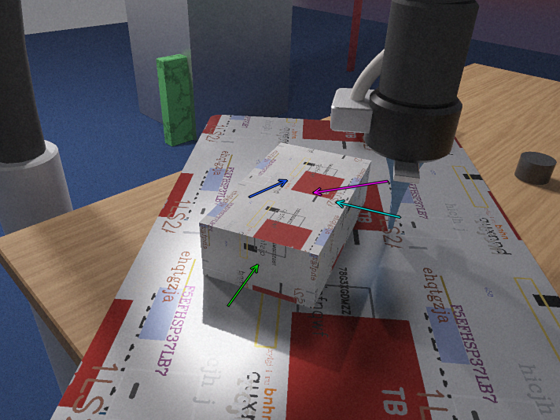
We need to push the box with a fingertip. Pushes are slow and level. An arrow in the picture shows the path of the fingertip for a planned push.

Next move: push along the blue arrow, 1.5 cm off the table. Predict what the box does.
It slides, and turns clockwise by about 10° (seen from above).
